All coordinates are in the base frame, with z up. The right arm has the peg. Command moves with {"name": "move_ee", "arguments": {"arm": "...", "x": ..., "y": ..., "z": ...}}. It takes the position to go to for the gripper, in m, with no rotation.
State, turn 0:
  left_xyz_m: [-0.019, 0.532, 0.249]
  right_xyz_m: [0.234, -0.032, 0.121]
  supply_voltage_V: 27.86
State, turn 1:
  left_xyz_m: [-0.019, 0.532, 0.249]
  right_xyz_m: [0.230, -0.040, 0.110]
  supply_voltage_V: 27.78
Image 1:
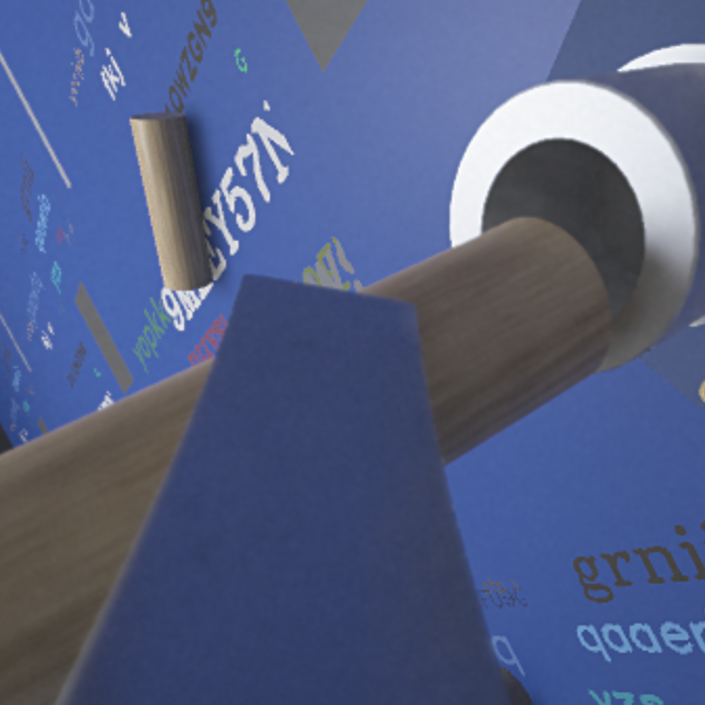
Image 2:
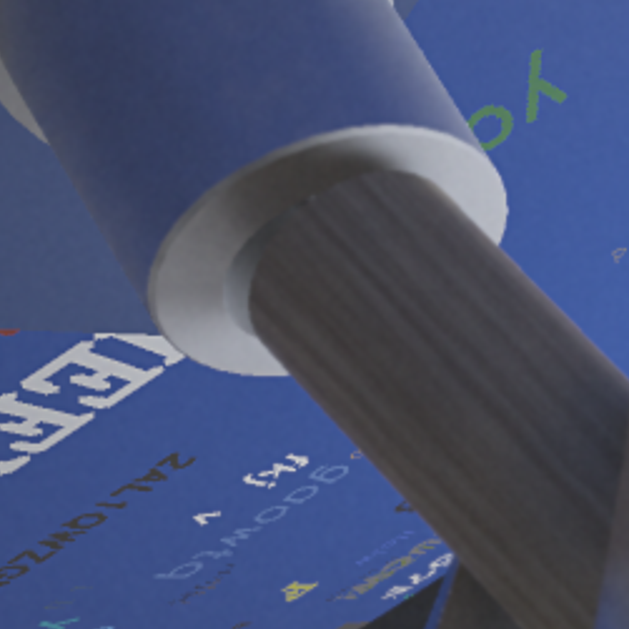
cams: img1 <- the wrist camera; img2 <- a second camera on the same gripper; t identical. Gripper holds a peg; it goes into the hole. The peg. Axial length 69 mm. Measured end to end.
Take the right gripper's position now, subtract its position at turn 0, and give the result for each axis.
[-0.004, -0.008, -0.011]

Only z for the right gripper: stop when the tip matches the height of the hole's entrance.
{"name": "move_ee", "arguments": {"arm": "right", "x": 0.230, "y": -0.040, "z": 0.105}}

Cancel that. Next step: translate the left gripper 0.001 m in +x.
{"name": "move_ee", "arguments": {"arm": "left", "x": -0.018, "y": 0.532, "z": 0.249}}
